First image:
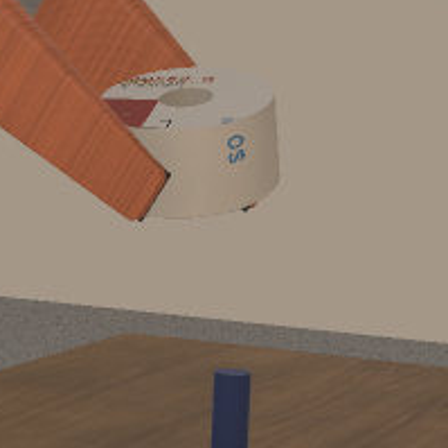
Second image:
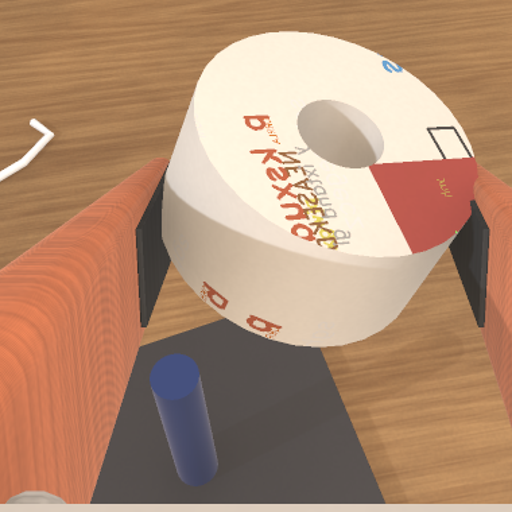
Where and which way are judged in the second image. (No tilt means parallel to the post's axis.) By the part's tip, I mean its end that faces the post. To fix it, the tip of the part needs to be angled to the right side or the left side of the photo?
It needs to be angled to the right side.
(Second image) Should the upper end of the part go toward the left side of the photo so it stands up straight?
Yes
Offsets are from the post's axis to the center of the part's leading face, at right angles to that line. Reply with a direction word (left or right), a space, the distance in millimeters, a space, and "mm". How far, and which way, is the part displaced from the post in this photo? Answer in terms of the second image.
right 22 mm
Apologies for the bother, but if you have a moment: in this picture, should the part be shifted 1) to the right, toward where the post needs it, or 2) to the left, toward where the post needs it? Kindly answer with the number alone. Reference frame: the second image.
2
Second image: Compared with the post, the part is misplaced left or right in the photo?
Right
